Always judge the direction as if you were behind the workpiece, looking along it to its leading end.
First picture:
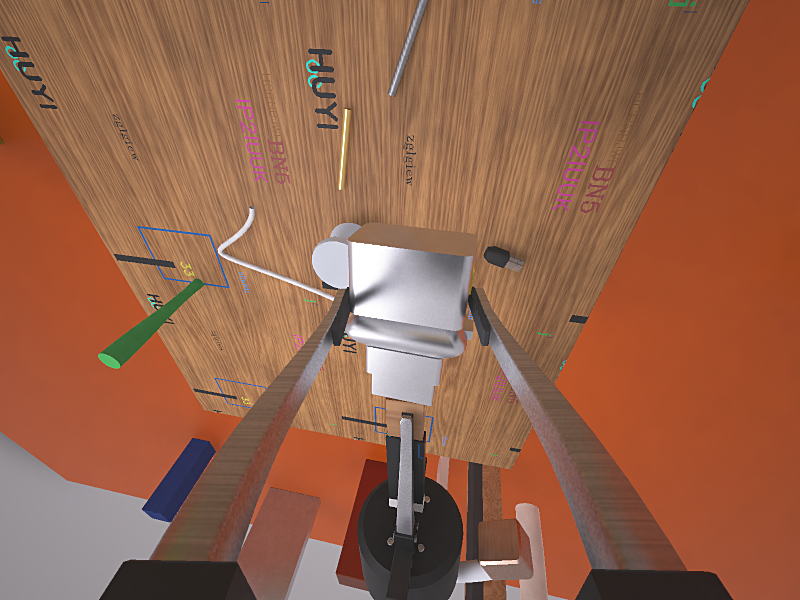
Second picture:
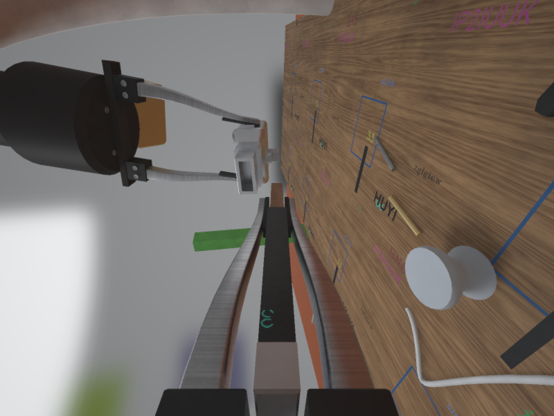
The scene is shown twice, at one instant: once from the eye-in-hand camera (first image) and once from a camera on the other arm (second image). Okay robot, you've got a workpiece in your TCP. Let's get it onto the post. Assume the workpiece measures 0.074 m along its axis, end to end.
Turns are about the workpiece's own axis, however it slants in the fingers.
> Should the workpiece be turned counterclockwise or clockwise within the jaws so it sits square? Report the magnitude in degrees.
12° counterclockwise
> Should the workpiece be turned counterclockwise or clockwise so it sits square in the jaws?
counterclockwise
